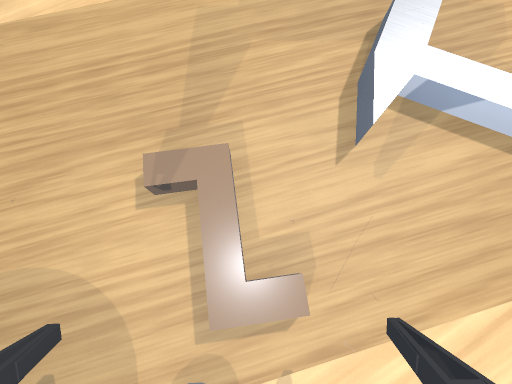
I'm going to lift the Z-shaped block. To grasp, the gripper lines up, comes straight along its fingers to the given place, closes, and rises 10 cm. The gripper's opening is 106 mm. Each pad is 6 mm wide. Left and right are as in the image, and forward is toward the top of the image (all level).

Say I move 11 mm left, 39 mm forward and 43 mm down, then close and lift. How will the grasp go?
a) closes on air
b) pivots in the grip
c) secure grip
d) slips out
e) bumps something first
c

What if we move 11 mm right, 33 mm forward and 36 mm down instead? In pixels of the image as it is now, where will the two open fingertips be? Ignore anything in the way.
(147, 239) and (366, 236)

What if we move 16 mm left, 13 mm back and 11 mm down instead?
(30, 366) and (332, 360)

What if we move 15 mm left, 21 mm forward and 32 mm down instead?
(86, 265) and (316, 261)

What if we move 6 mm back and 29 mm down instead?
(105, 332) and (356, 327)

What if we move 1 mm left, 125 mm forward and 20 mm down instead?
(131, 59) and (334, 57)
